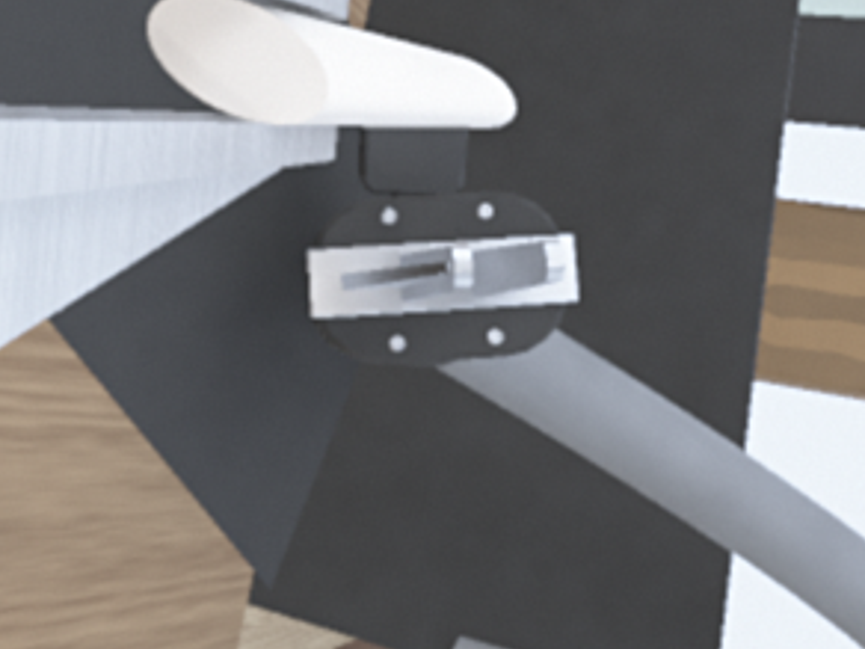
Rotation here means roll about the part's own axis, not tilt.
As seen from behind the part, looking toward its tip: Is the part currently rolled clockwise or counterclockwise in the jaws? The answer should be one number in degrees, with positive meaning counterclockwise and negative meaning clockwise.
-20

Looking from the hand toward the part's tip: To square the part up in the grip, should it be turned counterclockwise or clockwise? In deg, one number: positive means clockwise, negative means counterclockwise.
-20
